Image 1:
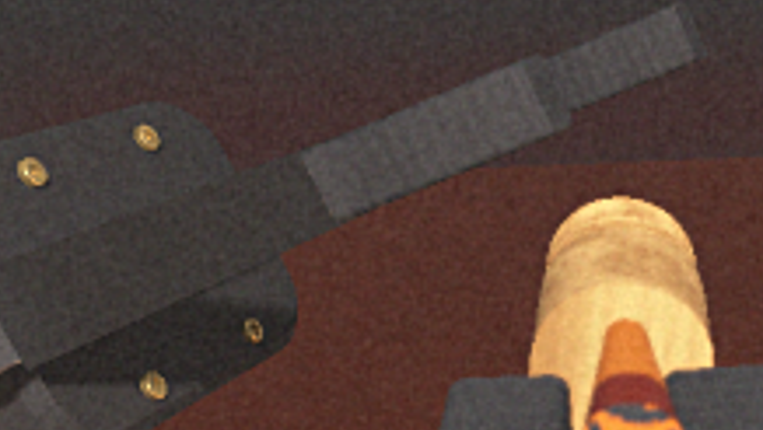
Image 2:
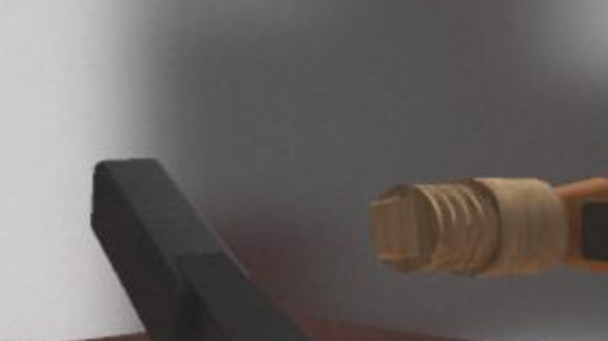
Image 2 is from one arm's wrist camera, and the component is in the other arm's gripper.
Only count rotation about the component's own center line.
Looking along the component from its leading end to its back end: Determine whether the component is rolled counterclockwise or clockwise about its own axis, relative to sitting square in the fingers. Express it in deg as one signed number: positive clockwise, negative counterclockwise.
-9
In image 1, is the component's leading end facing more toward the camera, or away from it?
Away
